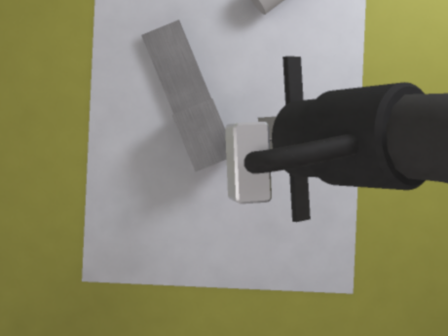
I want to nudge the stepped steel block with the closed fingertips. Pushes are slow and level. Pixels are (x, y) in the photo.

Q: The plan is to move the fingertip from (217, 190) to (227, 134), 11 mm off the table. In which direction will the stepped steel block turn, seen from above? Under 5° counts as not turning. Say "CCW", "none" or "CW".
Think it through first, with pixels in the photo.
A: In the photo, it goes mostly up.
The center of mass is at (197, 118).
The push's line passes right of the center of mass.
Pushing up, right of the center of mass, turns it counterclockwise.
Answer: CCW
